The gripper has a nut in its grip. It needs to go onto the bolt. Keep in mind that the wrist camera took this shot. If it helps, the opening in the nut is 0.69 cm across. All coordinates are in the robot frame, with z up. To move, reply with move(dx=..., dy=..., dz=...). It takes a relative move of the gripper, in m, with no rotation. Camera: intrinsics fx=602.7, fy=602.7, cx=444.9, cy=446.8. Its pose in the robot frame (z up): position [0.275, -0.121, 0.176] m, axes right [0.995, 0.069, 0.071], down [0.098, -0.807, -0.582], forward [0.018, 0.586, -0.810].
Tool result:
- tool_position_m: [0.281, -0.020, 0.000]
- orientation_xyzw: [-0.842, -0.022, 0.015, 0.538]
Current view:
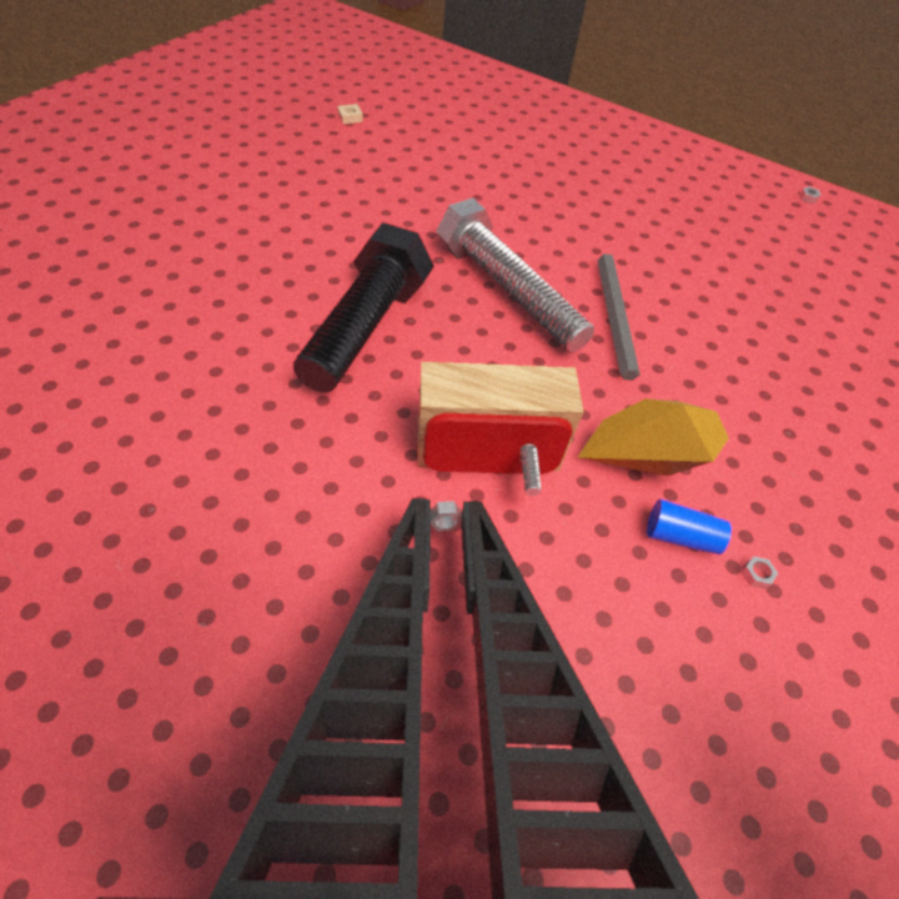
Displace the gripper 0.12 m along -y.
move(dx=0.000, dy=-0.120, dz=0.000)
